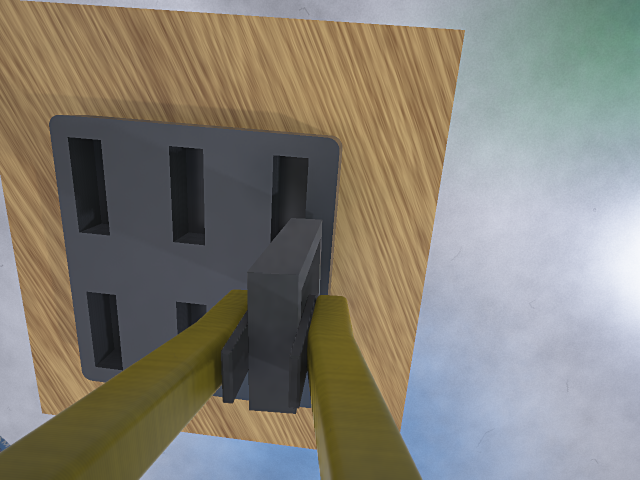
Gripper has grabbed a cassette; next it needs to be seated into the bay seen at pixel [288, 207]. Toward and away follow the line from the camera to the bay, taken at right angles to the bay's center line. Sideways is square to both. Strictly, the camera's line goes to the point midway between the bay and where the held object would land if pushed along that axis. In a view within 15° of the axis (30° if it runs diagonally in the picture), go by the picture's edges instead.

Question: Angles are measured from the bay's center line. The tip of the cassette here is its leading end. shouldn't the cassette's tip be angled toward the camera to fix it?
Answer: yes
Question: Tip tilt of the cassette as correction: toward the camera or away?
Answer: As correction, the tip should be tilted 3° toward the camera.
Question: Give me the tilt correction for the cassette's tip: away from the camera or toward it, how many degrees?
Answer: Toward the camera, 3°
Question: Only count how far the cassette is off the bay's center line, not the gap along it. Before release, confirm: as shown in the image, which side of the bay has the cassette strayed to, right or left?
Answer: Right
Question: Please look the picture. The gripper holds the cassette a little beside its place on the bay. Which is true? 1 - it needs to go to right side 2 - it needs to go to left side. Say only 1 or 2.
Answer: 2
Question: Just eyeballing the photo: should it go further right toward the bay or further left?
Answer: It should go further left.
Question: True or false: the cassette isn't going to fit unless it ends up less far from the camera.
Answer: True
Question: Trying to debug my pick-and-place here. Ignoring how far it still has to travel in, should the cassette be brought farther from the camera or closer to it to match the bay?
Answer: Closer
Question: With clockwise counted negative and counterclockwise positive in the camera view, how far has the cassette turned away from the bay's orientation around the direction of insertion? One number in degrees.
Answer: +2°
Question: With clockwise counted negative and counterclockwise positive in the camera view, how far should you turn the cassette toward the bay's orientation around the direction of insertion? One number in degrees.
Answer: -2°
